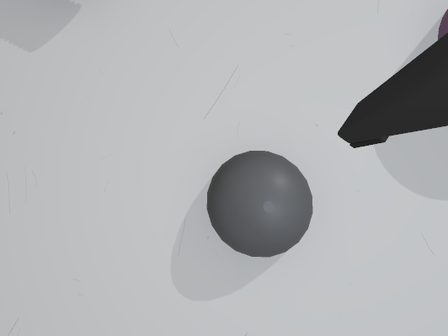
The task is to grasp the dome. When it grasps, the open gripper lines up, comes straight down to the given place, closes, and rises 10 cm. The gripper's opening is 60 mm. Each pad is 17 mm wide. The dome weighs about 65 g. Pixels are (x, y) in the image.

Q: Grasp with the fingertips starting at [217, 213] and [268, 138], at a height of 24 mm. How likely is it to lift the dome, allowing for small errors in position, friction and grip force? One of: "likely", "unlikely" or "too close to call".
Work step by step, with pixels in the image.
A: Way in: a finger hits the dome at [226, 221].
Answer: unlikely
